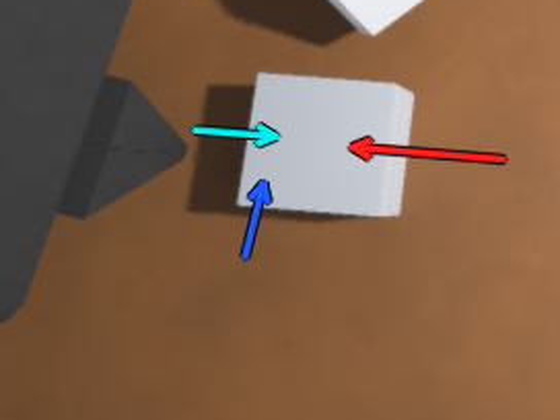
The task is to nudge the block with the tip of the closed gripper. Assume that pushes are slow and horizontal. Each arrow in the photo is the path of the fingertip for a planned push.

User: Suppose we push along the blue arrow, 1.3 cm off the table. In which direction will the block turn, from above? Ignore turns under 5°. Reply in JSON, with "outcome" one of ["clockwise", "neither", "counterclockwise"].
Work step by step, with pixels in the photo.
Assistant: The push goes from (245, 256) to (263, 183).
In the photo, it goes mostly up.
The center of mass is at (331, 146).
The push's line passes left of the center of mass.
Pushing up, left of the center of mass, turns it clockwise.
Answer: {"outcome": "clockwise"}
